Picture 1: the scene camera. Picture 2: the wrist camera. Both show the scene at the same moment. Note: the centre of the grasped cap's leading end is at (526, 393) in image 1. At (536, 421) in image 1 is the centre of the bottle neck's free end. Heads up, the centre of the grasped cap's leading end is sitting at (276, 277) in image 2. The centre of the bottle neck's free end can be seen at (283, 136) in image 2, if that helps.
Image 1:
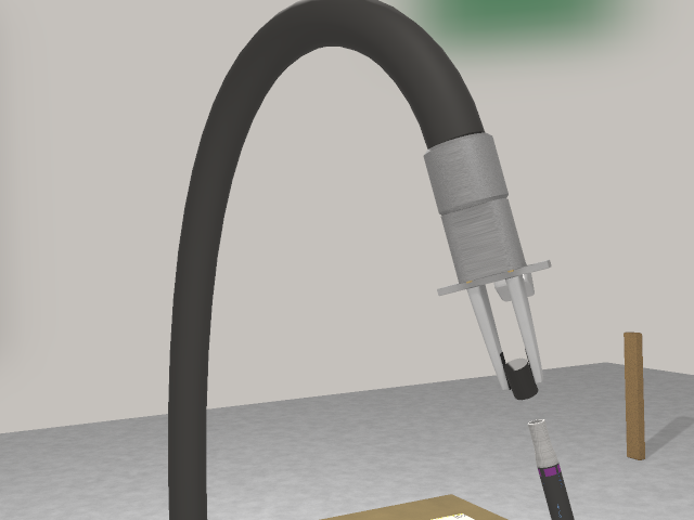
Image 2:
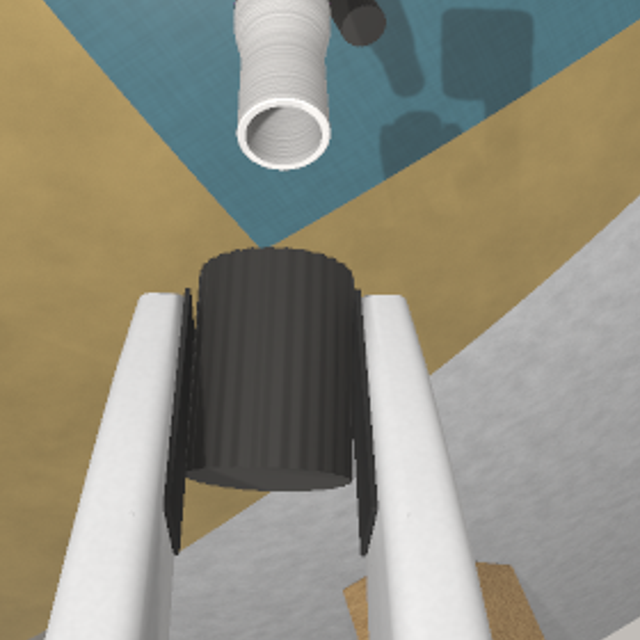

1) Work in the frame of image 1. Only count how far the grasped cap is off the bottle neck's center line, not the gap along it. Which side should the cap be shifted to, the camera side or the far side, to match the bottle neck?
The far side, 3 mm.
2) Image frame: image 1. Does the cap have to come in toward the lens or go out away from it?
out
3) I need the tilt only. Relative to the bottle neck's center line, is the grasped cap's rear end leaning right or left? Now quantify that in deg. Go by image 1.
left, 5 deg
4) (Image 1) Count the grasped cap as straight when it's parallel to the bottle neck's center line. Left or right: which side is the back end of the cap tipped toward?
Left
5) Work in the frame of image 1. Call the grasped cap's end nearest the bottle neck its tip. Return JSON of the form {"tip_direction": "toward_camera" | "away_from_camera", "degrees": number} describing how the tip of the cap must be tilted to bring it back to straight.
{"tip_direction": "toward_camera", "degrees": 19}
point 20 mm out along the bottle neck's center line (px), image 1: (529, 397)
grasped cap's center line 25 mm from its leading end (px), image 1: (516, 366)
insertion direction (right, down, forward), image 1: [0.26, 0.97, -0.04]
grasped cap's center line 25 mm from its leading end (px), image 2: (268, 466)
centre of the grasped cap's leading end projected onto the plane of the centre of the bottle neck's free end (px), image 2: (276, 155)
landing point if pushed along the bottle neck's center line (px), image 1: (534, 422)
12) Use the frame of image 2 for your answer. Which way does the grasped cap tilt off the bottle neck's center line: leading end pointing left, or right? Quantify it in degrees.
right, 2 deg
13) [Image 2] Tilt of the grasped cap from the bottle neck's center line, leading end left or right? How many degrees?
right, 2 deg
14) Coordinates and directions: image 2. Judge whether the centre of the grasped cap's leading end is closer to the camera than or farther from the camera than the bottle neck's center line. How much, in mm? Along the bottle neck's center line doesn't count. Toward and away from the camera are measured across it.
farther, 4 mm
